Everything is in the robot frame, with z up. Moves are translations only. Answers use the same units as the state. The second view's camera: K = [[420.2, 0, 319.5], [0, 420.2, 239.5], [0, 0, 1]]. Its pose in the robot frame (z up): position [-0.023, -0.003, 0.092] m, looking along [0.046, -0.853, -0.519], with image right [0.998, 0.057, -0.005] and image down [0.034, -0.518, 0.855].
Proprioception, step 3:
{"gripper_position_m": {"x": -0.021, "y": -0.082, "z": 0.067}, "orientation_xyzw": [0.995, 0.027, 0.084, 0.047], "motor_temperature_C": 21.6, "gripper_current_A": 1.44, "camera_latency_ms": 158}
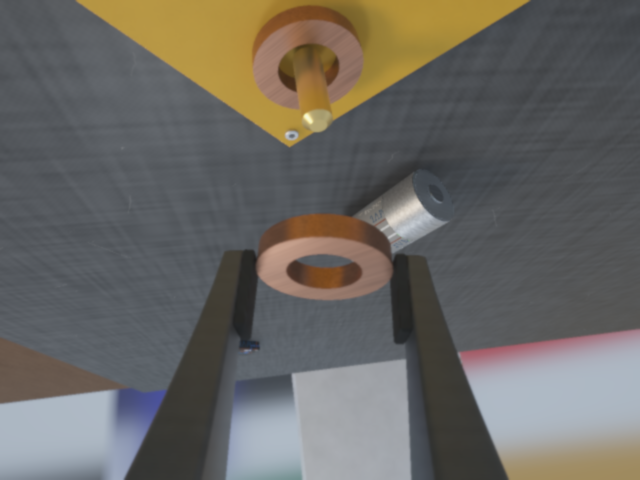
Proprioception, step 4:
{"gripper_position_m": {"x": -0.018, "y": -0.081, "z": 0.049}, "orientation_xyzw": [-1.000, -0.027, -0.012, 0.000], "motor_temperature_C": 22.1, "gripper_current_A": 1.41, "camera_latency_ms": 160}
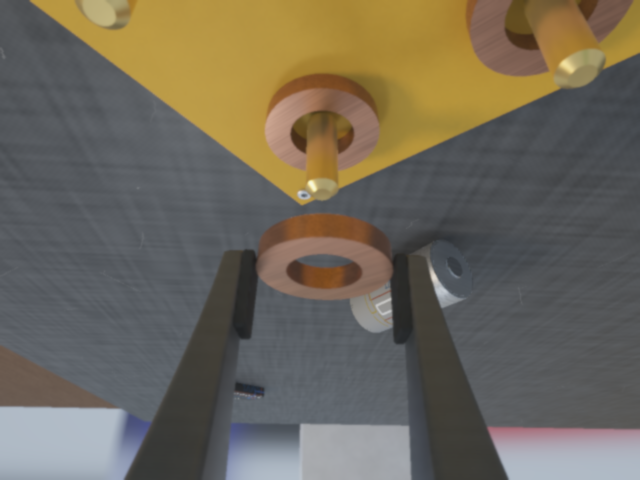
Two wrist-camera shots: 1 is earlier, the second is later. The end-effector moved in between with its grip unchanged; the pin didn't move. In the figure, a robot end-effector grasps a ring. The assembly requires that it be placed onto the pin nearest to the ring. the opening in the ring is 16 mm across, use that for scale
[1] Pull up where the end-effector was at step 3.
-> {"x": -0.021, "y": -0.082, "z": 0.067}
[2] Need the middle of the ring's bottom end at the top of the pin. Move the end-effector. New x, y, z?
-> {"x": -0.019, "y": -0.078, "z": 0.036}
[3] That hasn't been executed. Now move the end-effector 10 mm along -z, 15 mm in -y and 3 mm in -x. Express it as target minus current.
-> {"x": -0.003, "y": -0.015, "z": -0.010}
